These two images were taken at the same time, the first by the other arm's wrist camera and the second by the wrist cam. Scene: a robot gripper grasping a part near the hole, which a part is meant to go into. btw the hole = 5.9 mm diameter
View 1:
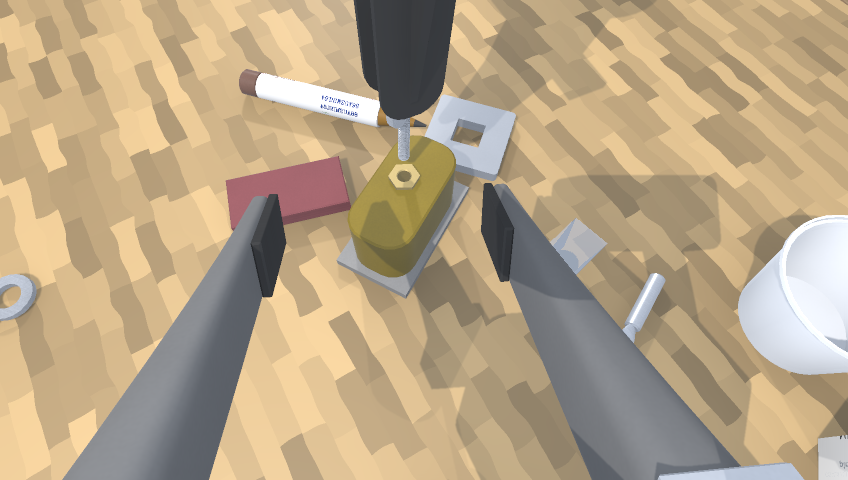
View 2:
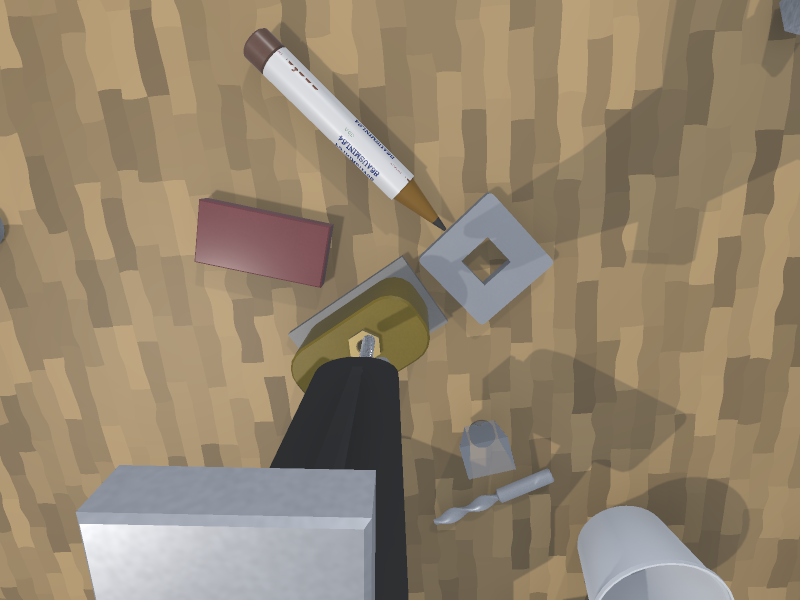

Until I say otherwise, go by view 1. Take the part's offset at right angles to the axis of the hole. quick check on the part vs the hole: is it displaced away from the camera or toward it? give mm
away from the camera, 5.9 mm
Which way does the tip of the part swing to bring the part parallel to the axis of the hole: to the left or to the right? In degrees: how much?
right, 2°
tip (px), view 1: [403, 156]
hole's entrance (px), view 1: [404, 175]
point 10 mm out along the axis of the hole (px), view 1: [403, 162]
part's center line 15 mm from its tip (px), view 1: [403, 134]
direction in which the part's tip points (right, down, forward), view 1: [-0.04, 0.45, 0.89]
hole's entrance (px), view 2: [364, 346]
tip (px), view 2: [368, 340]
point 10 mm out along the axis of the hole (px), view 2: [361, 356]
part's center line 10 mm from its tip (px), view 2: [367, 350]
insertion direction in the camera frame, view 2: [0.04, -0.29, 0.96]
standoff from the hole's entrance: 6.1 mm
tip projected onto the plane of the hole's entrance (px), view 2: [370, 334]
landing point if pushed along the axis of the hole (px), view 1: [404, 164]
